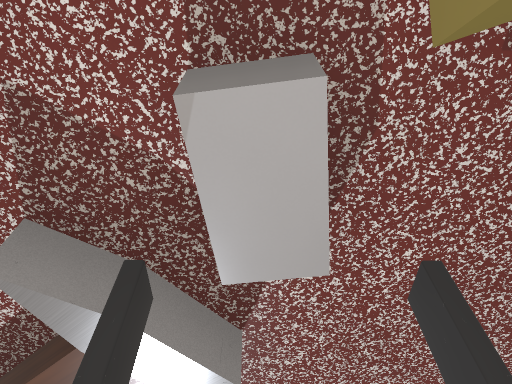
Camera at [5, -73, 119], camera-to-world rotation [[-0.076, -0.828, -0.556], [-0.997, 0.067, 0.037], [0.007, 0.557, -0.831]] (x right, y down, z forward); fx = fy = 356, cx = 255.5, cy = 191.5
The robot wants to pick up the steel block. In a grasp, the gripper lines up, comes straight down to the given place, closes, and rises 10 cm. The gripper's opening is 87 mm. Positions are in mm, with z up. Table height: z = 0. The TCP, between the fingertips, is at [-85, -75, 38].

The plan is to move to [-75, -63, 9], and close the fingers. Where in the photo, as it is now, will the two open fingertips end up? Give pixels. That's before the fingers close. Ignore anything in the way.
[129, 206] and [357, 206]

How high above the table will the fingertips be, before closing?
9 mm

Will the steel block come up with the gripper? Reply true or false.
true

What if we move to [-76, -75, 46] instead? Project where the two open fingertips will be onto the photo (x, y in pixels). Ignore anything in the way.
[137, 278] and [430, 279]

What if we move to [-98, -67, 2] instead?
[158, 238] and [358, 238]
